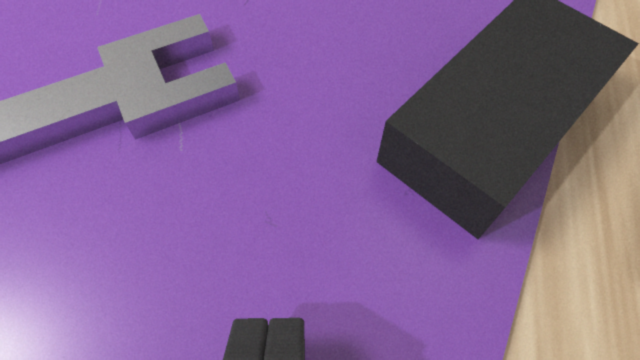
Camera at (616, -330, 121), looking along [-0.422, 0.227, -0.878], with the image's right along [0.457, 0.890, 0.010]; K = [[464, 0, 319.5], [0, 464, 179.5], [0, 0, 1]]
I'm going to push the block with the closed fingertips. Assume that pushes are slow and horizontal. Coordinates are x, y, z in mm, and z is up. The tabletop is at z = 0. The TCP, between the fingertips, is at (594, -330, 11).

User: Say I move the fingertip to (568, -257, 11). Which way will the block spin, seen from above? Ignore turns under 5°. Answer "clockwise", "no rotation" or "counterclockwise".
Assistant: no rotation

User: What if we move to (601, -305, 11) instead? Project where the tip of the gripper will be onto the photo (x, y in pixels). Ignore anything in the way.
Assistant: (382, 314)

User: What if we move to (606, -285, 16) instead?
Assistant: (470, 289)
